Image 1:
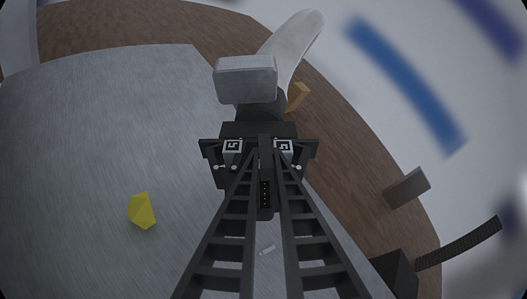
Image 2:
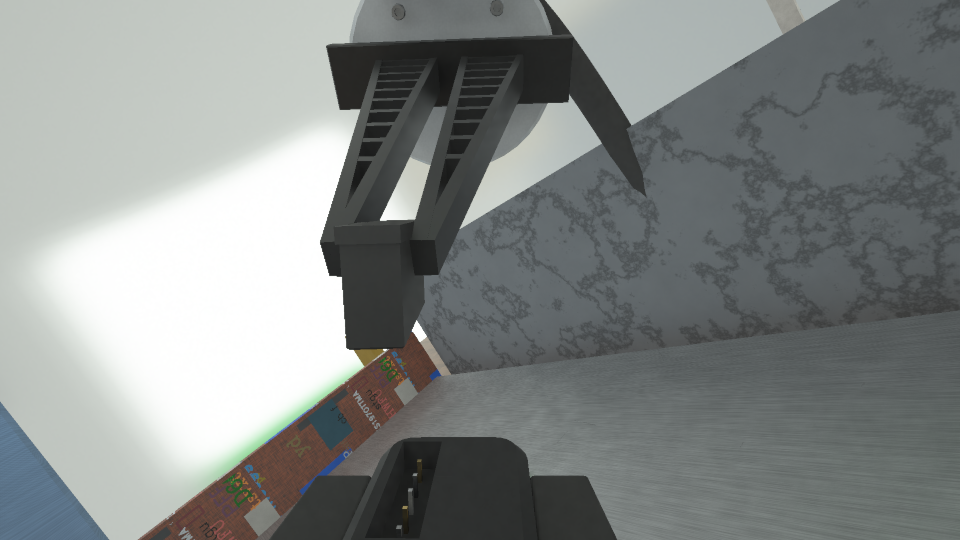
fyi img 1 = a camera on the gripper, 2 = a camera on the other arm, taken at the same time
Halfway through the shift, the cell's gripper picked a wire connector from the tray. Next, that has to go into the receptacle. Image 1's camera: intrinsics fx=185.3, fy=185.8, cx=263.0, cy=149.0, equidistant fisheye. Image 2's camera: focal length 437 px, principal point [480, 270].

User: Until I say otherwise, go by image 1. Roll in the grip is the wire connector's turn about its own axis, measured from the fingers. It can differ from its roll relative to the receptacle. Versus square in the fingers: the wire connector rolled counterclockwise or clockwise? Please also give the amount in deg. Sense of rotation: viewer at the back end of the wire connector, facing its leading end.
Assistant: 4° counterclockwise
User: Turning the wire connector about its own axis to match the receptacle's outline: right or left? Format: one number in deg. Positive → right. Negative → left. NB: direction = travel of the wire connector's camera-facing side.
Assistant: -4
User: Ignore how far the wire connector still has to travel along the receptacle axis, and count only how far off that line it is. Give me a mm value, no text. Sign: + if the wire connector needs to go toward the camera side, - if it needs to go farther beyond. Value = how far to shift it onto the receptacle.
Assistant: 5.3
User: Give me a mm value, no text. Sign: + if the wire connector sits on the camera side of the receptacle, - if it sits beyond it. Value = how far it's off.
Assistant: -5.3
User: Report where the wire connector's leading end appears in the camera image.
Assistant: [265, 164]
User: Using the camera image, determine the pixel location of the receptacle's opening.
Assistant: [264, 192]
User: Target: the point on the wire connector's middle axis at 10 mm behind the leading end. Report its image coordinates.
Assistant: [265, 154]
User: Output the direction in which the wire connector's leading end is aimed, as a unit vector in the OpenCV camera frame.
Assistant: [0.00, 0.65, 0.76]
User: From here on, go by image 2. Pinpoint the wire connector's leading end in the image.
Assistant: [393, 323]
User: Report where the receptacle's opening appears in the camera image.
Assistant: [409, 481]
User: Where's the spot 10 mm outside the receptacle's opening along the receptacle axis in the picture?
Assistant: [407, 423]
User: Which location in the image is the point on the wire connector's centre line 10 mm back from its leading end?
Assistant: [389, 253]
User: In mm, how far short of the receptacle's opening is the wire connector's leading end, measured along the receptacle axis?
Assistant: 28.0 mm
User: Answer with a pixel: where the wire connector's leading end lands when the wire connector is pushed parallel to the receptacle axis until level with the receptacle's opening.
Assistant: [402, 503]
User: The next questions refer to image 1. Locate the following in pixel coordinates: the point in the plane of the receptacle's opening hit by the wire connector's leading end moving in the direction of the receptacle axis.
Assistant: [264, 186]
